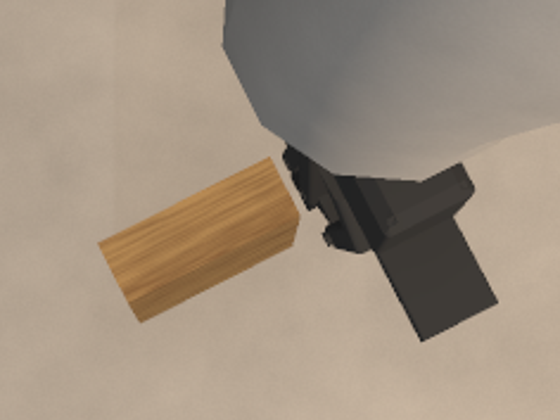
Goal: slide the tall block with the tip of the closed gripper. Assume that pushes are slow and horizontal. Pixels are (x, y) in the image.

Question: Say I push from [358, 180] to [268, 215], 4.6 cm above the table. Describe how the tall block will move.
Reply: It slides along with almost no turn.
